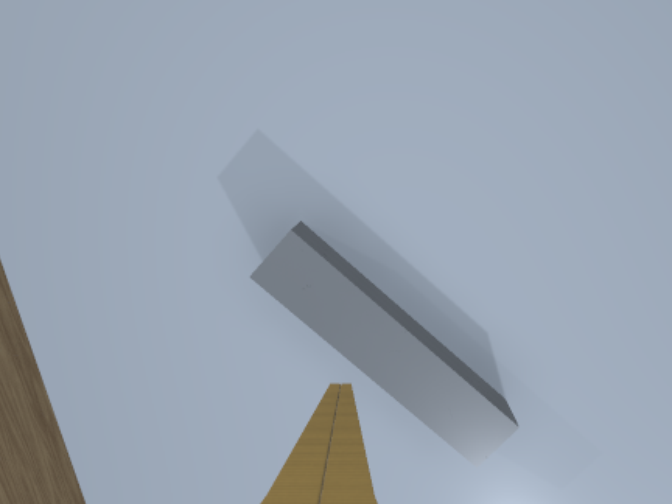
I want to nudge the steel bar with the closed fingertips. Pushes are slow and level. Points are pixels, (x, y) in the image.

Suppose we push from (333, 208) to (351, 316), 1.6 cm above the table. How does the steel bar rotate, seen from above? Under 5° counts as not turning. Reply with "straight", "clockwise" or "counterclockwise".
counterclockwise
